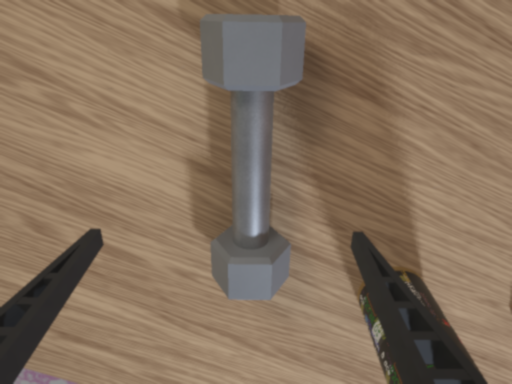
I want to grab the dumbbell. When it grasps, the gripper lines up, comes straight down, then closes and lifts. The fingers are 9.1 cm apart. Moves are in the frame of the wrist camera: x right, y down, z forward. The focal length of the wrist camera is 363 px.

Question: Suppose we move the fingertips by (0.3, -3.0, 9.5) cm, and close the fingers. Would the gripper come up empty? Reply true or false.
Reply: false

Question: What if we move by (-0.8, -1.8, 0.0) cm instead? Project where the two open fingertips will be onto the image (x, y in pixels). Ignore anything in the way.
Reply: (80, 188) and (330, 191)

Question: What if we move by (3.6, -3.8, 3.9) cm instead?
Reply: (213, 144) and (406, 147)

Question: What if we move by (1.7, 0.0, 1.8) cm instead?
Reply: (161, 231) and (380, 233)

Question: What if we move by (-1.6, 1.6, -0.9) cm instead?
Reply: (42, 288) and (311, 291)

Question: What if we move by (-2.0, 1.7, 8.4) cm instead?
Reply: (128, 247) and (280, 249)

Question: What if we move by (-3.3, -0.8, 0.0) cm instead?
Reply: (11, 214) and (260, 217)

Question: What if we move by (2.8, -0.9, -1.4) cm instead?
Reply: (169, 215) and (448, 218)
